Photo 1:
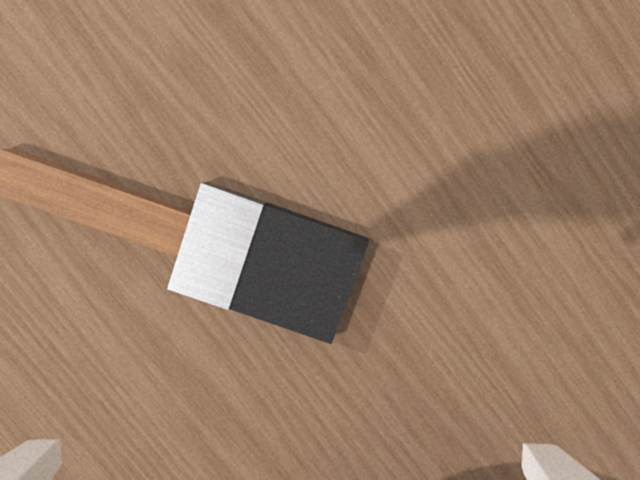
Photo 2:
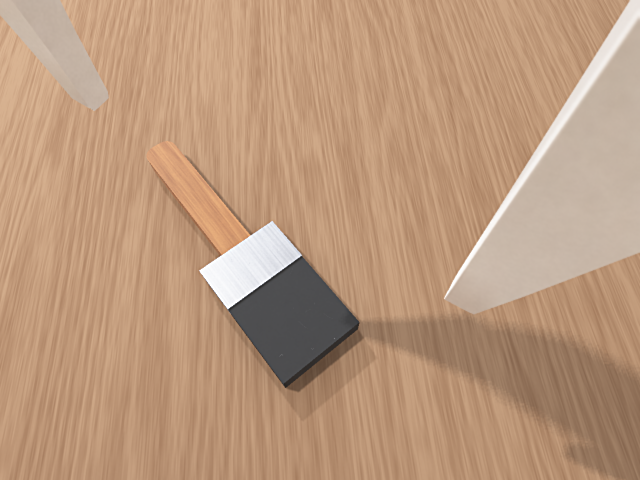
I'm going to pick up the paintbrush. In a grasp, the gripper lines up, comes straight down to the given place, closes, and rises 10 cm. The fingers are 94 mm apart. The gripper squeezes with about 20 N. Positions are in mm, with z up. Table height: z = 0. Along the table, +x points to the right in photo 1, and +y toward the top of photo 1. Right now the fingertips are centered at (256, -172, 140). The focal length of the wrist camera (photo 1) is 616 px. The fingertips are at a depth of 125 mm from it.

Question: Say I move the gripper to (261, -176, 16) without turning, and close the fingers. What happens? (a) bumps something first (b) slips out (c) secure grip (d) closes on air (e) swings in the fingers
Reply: d
